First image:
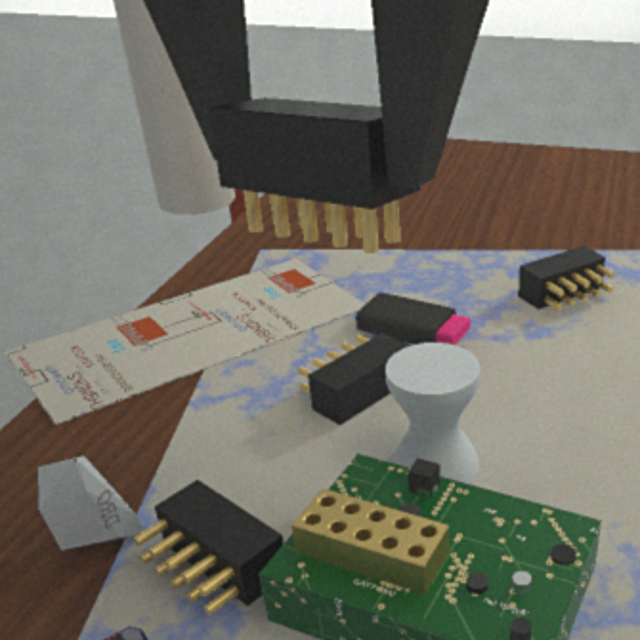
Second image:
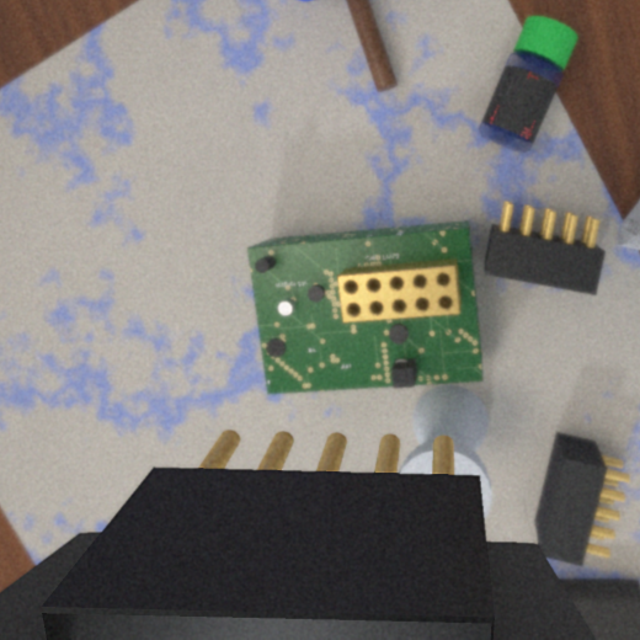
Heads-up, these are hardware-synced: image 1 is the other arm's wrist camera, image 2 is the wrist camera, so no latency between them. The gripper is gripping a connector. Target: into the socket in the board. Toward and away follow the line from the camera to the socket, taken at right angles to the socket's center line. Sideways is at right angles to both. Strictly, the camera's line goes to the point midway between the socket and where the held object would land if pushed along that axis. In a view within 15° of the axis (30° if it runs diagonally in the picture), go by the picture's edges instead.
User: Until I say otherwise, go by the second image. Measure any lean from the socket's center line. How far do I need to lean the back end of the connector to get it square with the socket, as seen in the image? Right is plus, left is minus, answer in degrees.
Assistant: -7°

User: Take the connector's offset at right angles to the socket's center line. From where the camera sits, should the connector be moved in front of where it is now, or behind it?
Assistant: behind

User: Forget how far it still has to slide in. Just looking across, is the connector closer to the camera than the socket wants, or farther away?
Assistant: closer

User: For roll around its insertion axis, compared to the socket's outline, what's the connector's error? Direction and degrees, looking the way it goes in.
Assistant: Clockwise 8°

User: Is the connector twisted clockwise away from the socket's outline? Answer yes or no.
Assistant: Yes

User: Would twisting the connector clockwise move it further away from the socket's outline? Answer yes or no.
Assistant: Yes

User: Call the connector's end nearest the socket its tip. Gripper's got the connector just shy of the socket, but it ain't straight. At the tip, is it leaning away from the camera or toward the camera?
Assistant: Toward

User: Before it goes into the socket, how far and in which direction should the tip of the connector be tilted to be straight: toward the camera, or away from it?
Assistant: 4° away from the camera

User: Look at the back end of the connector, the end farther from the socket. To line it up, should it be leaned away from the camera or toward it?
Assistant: Toward it

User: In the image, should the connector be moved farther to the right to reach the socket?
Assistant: No
